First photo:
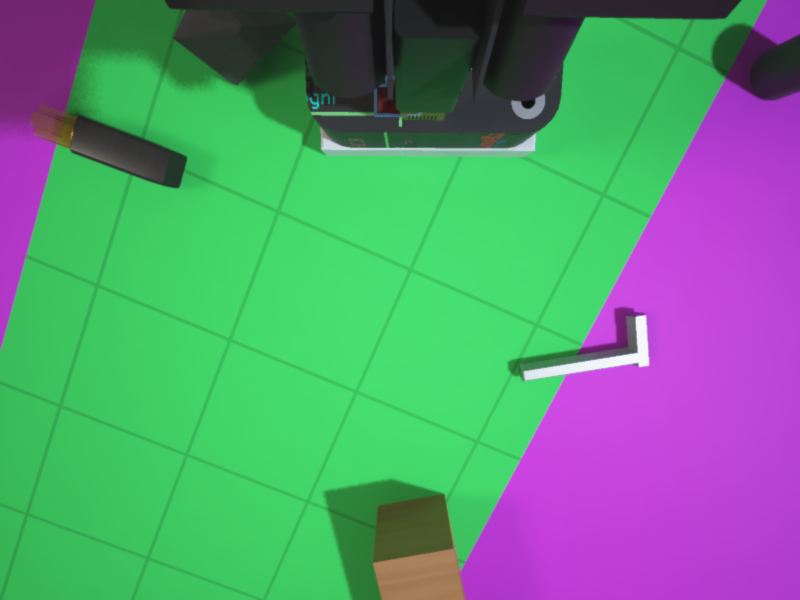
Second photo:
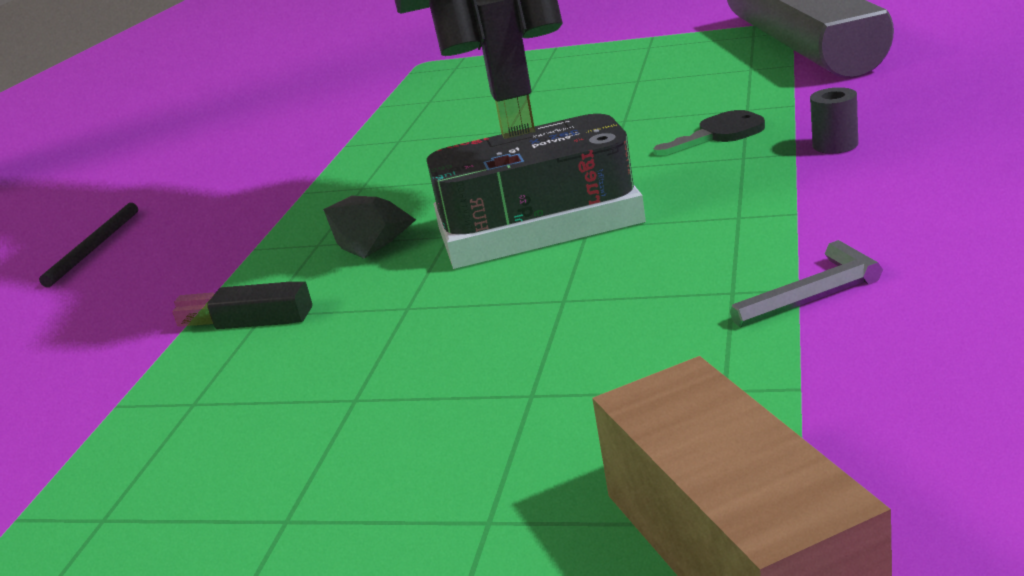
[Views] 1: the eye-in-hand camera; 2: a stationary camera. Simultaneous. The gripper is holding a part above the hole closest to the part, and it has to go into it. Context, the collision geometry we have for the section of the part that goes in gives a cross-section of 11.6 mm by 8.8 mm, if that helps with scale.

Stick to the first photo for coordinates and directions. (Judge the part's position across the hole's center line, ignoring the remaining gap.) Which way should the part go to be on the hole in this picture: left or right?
left
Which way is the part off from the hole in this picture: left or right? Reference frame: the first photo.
right
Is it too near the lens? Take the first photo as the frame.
Yes
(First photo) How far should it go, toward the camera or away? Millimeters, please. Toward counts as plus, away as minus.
-5 mm
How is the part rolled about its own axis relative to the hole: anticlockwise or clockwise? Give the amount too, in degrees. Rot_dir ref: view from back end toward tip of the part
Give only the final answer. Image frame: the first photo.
1 deg clockwise
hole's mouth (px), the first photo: x=397, y=100
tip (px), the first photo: x=422, y=107
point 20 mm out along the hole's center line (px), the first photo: x=397, y=73
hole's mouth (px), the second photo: x=503, y=161
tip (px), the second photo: x=518, y=132
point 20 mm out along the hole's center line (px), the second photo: x=494, y=111
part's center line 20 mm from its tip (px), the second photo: x=508, y=80
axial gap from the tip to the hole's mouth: 12 mm
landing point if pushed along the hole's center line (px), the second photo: x=523, y=162
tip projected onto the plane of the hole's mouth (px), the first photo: x=420, y=119
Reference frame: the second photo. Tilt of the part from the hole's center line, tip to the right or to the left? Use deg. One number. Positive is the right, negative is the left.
0
